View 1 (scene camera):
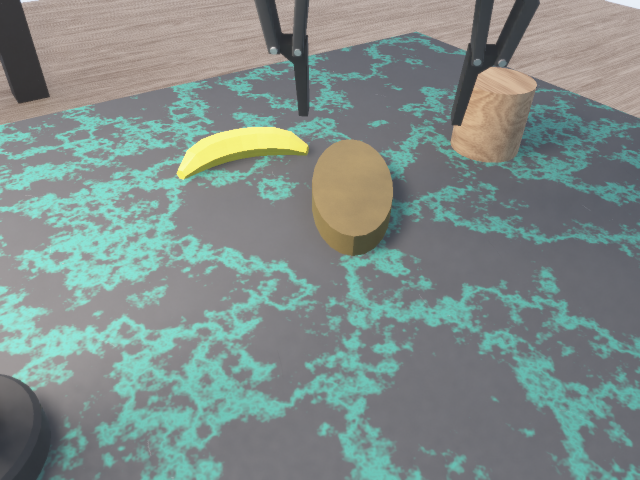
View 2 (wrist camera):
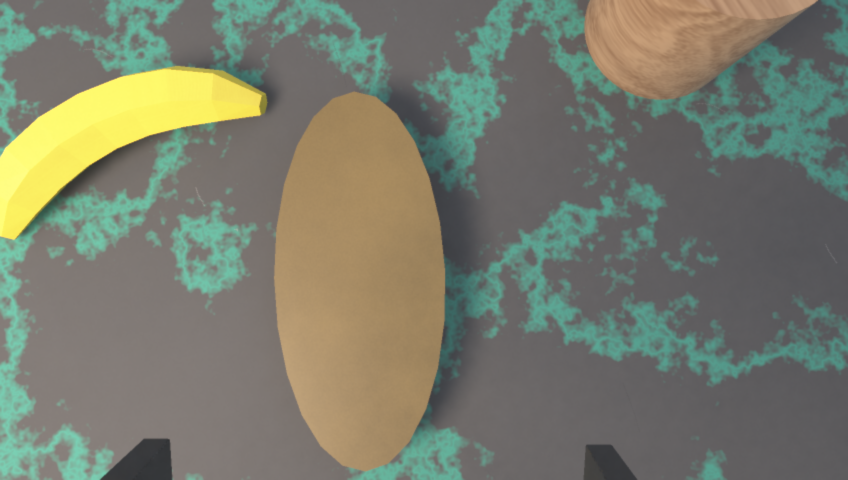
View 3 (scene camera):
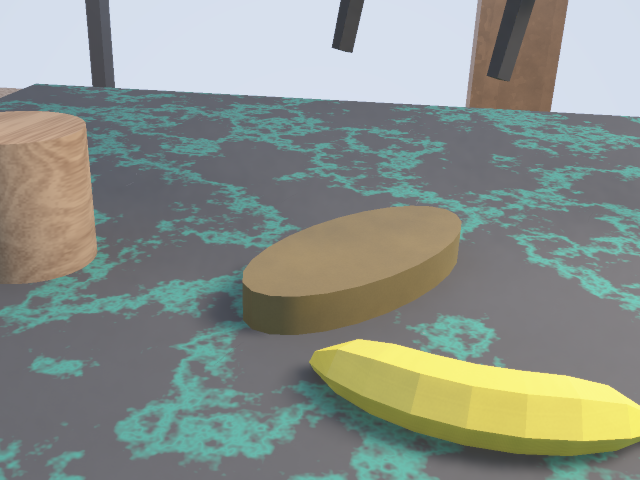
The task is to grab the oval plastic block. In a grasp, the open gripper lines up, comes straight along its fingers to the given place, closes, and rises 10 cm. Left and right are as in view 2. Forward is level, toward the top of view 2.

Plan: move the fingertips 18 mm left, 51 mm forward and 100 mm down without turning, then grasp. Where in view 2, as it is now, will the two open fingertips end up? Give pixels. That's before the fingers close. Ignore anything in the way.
(241, 270) and (469, 273)

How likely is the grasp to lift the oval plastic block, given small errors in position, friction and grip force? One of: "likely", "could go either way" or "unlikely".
likely

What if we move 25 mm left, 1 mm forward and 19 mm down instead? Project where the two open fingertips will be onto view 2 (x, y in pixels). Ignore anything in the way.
(113, 437) and (473, 442)

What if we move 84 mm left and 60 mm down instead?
(14, 410) and (296, 413)

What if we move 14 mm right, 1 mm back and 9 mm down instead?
(243, 454) and (630, 459)

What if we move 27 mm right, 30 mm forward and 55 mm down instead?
(327, 324) and (611, 328)

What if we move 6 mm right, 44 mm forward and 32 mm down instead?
(247, 283) and (569, 288)
